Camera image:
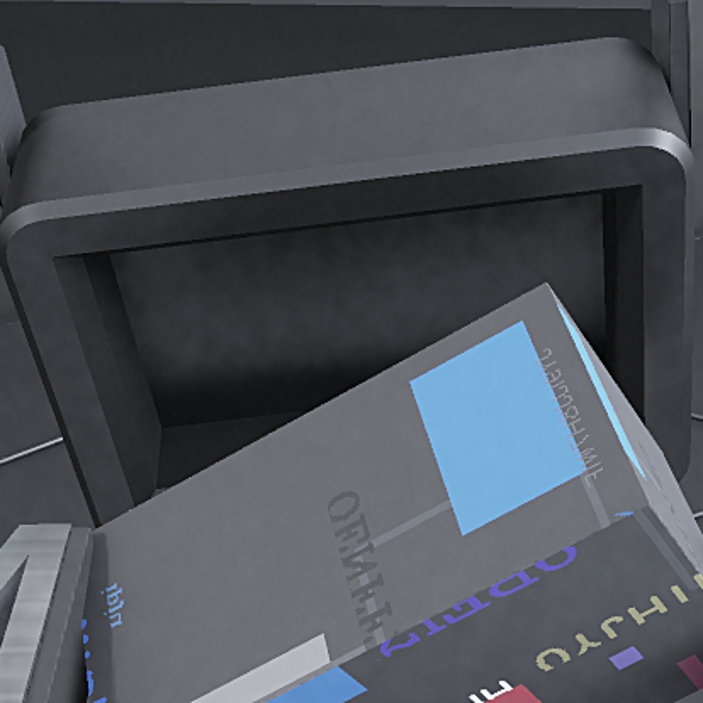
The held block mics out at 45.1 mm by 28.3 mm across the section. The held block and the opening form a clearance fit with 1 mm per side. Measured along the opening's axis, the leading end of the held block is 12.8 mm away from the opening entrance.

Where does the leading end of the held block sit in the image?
x=381, y=493
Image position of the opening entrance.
x=370, y=365
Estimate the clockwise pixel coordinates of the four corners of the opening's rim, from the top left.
x=80, y=272, x=619, y=205, x=625, y=447, x=154, y=504
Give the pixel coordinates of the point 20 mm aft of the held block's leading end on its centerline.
x=442, y=693
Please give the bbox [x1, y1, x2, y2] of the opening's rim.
[80, 205, 625, 504]
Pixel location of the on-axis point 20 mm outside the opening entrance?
x=381, y=531
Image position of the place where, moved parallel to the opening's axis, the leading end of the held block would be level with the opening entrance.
x=375, y=392
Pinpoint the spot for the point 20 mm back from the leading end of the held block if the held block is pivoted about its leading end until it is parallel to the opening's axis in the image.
x=394, y=688
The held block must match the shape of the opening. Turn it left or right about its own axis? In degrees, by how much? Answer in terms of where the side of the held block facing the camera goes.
right, 22°
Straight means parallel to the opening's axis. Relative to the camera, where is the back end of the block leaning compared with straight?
Away from the camera
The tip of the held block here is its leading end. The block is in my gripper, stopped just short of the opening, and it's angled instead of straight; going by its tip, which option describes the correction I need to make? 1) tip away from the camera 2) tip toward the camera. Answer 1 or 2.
1
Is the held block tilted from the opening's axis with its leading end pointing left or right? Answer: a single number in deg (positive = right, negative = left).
-11
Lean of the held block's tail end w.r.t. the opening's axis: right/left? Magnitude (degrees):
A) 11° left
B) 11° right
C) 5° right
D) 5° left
B
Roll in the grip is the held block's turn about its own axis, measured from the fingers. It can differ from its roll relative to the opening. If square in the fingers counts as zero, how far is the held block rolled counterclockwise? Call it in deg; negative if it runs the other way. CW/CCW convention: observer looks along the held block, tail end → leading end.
27
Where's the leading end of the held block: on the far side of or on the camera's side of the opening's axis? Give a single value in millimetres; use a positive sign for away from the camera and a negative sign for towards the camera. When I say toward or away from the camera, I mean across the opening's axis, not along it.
3
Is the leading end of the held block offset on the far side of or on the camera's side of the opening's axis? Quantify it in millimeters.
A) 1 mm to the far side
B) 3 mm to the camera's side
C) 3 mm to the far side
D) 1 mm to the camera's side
C
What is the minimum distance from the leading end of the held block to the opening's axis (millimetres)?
3 mm
